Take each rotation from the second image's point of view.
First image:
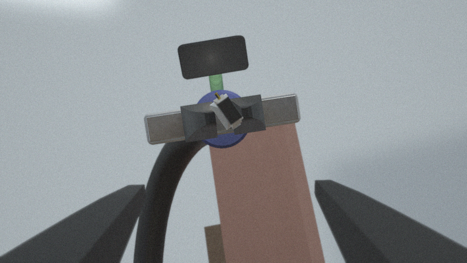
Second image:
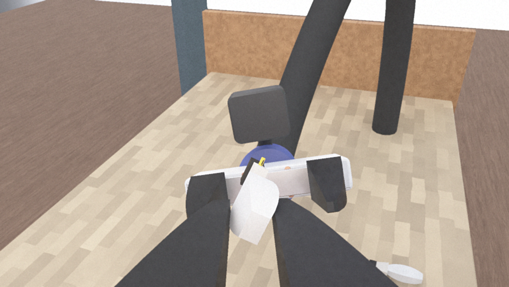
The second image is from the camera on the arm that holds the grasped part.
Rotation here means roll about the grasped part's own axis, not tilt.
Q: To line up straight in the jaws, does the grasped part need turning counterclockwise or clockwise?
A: Counterclockwise
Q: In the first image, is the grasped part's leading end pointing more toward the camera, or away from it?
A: Toward
